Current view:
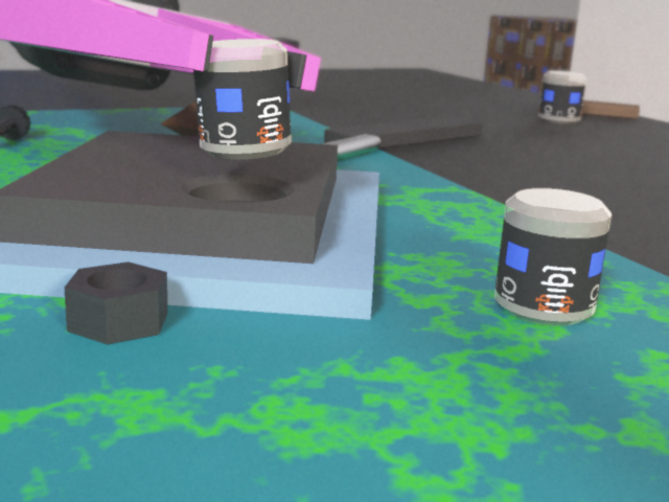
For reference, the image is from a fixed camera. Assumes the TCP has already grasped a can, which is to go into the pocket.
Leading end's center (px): (246, 150)
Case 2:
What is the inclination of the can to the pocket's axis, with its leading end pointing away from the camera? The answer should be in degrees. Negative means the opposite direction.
1
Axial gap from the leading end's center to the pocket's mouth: 10.0 mm
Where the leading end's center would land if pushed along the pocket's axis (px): (245, 187)
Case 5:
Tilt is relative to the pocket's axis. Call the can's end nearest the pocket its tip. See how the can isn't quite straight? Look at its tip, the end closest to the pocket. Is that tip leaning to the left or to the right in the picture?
Right
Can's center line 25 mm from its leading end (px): (239, 52)
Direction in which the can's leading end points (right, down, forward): [0.03, 0.94, 0.35]
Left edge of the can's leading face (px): (208, 152)
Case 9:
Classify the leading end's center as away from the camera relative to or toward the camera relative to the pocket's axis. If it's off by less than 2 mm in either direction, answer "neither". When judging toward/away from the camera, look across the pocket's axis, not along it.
neither
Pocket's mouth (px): (238, 187)
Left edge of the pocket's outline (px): (188, 186)
